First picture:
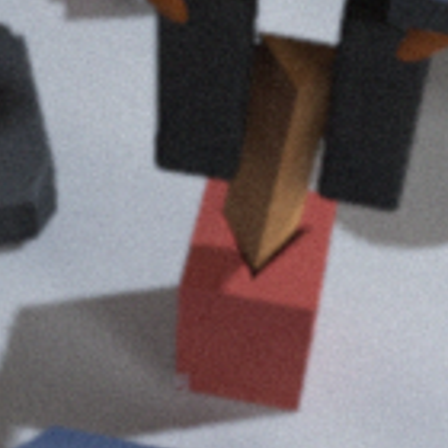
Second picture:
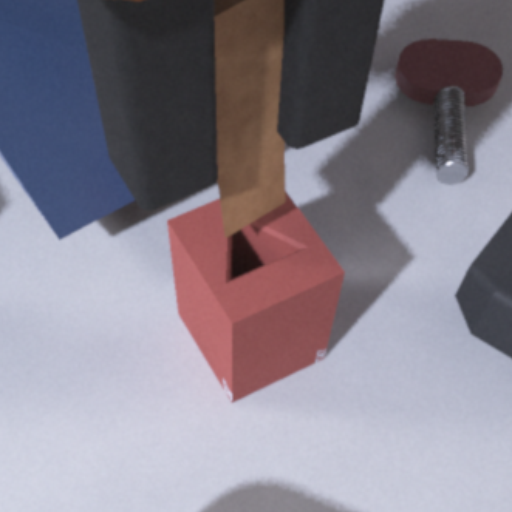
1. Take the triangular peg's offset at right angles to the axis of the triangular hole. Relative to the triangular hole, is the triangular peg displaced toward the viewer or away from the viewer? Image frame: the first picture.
Toward the viewer

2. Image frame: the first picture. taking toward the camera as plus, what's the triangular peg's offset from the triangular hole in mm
+3.3 mm

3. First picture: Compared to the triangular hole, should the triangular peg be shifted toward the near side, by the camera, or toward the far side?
Toward the far side, 3.3 mm.

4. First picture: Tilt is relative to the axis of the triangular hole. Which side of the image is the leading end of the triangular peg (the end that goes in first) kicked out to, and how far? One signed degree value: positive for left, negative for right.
5°

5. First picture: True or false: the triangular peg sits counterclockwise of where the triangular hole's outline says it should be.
True.

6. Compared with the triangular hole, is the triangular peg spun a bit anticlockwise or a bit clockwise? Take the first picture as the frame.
anticlockwise
